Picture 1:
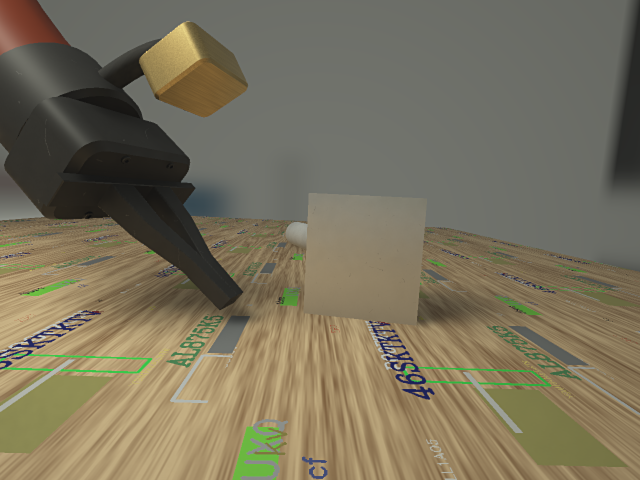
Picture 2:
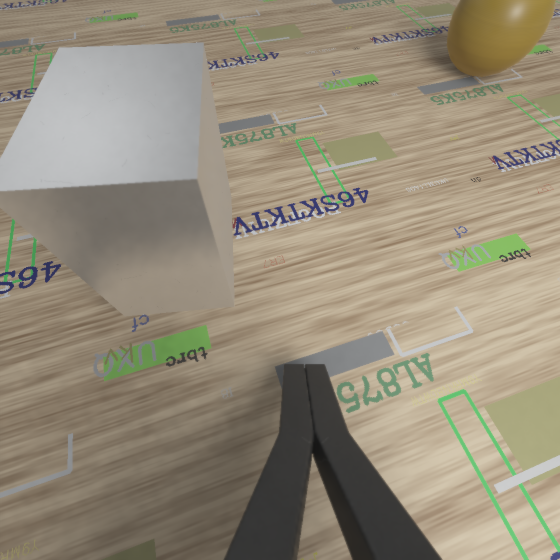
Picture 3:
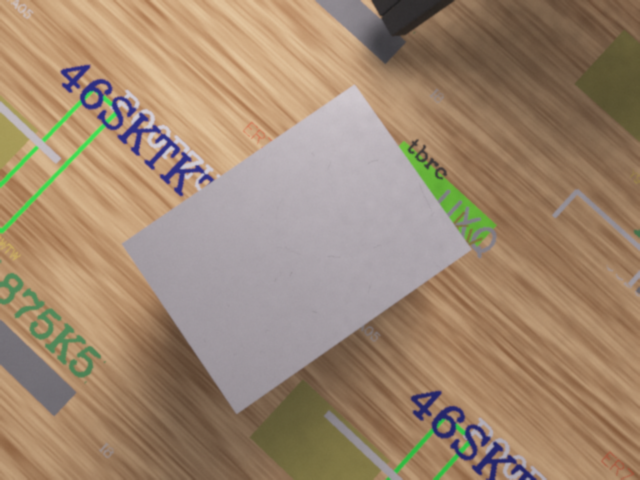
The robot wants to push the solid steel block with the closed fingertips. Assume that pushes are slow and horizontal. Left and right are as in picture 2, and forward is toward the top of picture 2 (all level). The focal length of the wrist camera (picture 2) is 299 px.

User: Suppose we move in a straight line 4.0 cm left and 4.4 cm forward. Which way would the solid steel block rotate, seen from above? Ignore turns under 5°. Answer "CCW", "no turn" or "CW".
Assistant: no turn

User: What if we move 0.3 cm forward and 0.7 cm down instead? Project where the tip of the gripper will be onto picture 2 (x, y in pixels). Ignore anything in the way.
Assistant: (302, 370)

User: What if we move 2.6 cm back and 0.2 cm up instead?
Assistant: (307, 457)

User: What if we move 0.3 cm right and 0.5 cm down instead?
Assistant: (312, 378)
